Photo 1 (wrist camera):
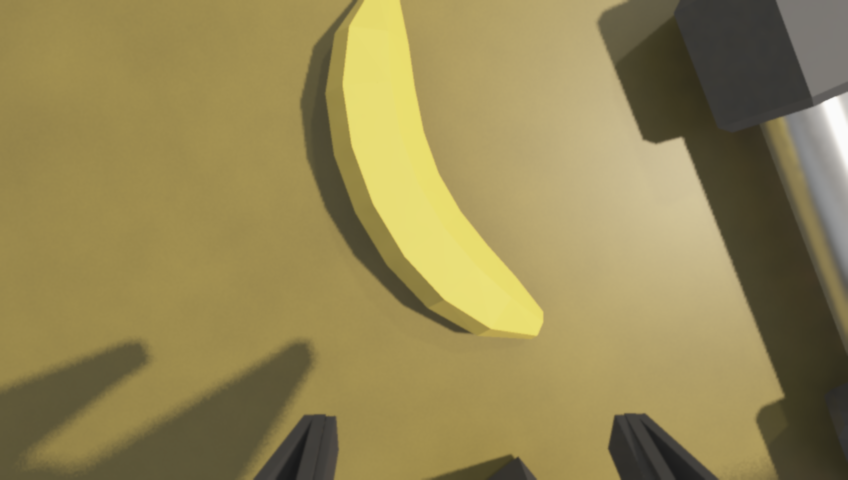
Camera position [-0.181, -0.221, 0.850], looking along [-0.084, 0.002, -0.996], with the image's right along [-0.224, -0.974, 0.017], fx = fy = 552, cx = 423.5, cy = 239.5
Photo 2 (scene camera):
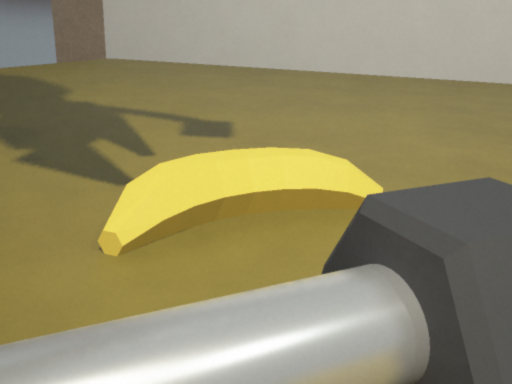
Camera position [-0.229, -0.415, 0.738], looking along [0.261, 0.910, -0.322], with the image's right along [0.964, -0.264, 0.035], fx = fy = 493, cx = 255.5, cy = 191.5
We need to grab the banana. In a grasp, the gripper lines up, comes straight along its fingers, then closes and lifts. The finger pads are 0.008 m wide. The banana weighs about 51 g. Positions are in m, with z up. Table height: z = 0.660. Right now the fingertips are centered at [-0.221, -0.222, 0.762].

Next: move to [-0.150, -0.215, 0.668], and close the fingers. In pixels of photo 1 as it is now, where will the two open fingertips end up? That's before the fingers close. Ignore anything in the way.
[302, 105] and [441, 105]

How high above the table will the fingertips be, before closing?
0.008 m

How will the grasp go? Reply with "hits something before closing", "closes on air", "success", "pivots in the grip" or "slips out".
success
